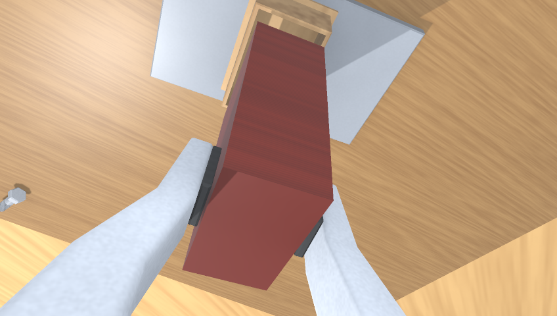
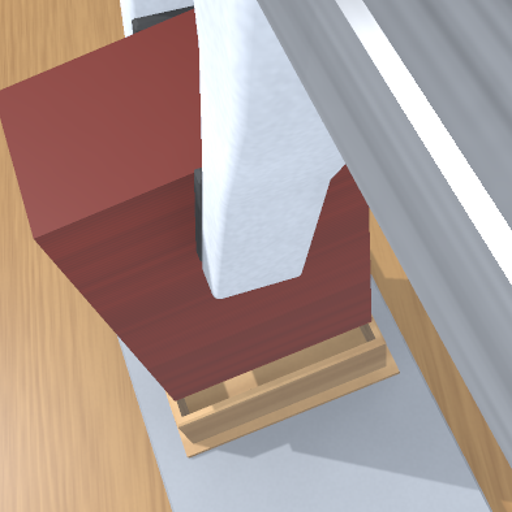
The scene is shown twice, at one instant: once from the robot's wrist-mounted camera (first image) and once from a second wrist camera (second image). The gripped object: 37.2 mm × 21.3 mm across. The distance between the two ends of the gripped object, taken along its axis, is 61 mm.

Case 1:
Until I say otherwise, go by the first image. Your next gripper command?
It's lined up and straight, so slide it straight in.

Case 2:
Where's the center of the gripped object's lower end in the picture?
(270,84)

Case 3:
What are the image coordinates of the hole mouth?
(271,73)

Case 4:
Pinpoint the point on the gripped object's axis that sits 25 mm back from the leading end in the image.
(263,132)

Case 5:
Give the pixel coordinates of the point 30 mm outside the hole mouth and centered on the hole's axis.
(263,127)

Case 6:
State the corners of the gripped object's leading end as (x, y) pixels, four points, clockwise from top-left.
(257,21), (324,47), (280,135), (224,116)

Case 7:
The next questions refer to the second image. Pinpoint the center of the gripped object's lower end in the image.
(251,310)

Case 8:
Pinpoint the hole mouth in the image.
(257,326)

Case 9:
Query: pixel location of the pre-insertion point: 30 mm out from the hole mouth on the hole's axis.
(228,254)

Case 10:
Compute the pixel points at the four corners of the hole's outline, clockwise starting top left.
(147,314), (327,240), (375,338), (181,417)

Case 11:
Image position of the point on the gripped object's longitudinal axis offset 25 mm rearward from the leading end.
(226,247)

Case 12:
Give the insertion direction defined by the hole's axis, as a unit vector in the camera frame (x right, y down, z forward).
[0.19, 0.40, 0.89]

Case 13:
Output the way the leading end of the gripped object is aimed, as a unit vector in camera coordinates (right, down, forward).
[0.19, 0.40, 0.90]

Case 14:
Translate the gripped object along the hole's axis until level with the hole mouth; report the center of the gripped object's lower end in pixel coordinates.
(257,326)

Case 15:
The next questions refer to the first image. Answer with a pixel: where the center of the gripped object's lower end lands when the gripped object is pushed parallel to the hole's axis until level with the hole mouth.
(271,72)

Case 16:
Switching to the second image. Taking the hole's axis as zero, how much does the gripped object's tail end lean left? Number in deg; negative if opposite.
0
